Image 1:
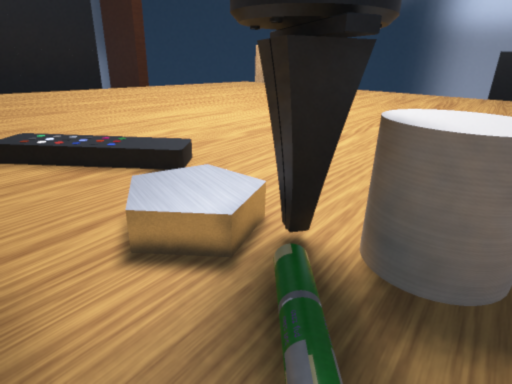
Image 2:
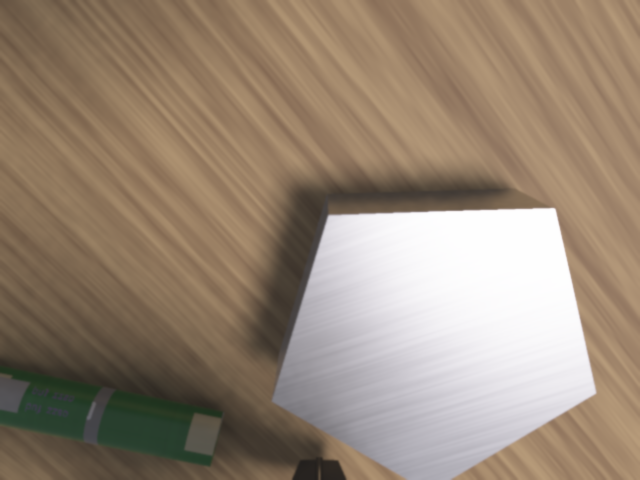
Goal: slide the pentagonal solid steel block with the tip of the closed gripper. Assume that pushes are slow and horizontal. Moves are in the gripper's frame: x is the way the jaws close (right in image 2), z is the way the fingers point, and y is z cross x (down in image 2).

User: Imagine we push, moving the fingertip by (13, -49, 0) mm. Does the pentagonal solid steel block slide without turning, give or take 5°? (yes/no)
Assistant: no

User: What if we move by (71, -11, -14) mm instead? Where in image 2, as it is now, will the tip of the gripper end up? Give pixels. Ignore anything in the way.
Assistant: (572, 477)
